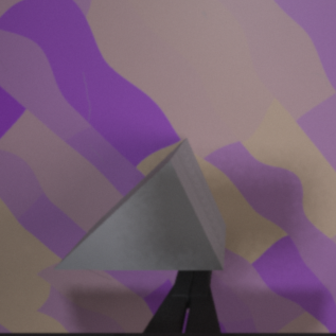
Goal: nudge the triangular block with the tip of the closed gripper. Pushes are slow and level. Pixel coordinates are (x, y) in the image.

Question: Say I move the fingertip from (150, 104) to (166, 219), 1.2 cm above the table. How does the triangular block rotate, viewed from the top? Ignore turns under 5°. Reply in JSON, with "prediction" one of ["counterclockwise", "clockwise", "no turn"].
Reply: {"prediction": "clockwise"}
